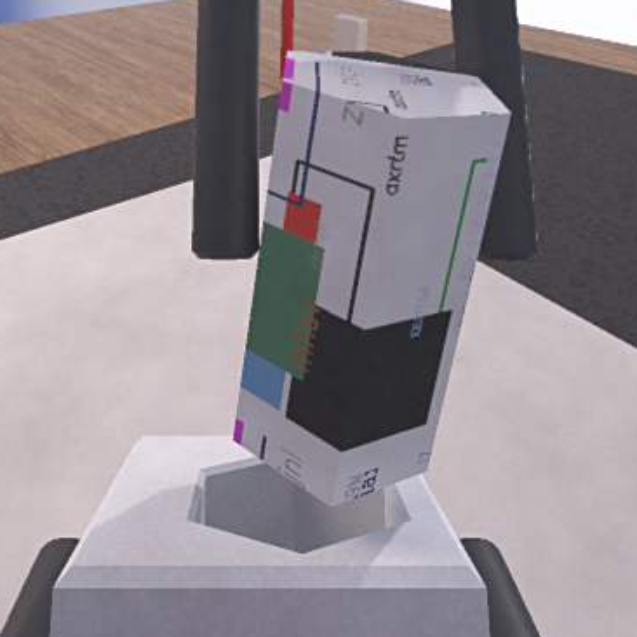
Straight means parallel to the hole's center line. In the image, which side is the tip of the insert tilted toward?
Left
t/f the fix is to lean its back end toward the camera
false
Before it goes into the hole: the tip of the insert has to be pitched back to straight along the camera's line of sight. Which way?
Toward the lens
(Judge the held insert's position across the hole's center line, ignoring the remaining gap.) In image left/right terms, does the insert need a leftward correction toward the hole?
Yes
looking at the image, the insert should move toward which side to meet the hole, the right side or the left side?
the left side
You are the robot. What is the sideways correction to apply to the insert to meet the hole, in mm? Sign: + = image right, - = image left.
-5 mm
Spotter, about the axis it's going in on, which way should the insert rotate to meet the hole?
Counterclockwise
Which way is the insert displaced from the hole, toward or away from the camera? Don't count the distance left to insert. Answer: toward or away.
away
